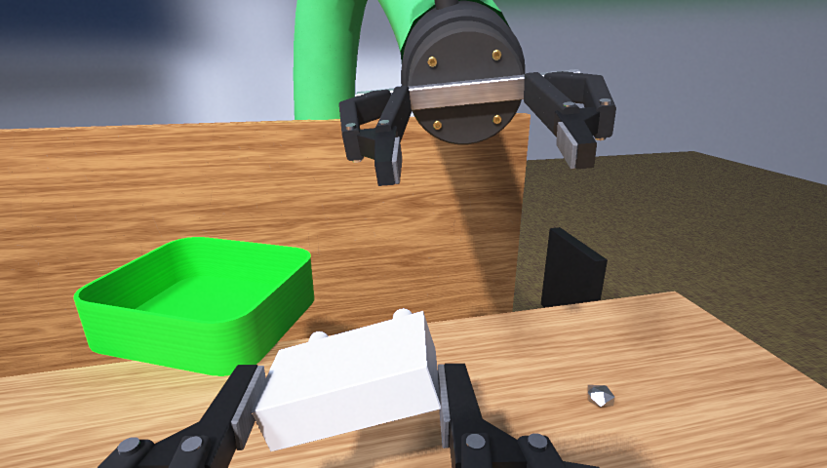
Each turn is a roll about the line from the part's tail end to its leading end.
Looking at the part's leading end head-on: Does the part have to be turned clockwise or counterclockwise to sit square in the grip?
Counterclockwise
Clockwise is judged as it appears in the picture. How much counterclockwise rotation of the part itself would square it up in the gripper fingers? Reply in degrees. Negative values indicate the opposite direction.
-17
